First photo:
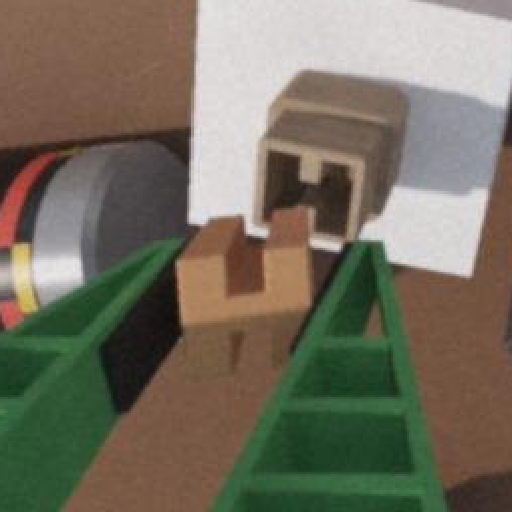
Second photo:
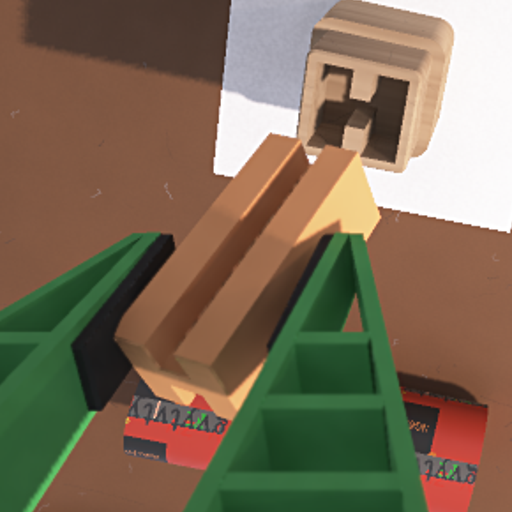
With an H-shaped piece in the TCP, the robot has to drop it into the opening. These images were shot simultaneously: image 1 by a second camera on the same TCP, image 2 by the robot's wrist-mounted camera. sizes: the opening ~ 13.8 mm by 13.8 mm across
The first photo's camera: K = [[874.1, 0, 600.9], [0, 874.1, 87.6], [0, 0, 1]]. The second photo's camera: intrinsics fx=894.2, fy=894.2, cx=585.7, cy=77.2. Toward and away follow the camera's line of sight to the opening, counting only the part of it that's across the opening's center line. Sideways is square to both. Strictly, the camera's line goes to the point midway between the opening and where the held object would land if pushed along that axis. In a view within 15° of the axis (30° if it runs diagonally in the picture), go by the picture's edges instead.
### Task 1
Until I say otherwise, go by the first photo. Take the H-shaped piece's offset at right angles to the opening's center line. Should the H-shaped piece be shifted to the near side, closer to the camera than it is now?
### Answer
No
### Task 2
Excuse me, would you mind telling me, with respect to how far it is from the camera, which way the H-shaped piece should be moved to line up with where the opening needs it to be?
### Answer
Farther from the camera
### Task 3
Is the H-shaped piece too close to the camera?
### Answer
Yes.
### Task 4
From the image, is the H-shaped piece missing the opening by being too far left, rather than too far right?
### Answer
Yes
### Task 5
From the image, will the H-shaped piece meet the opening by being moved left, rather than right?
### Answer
No
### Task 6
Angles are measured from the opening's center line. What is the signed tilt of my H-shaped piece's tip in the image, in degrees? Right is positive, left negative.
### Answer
-3°
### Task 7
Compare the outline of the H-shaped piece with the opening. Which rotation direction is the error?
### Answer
Counterclockwise
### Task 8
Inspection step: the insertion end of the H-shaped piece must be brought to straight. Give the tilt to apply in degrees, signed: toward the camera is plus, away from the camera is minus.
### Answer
31°
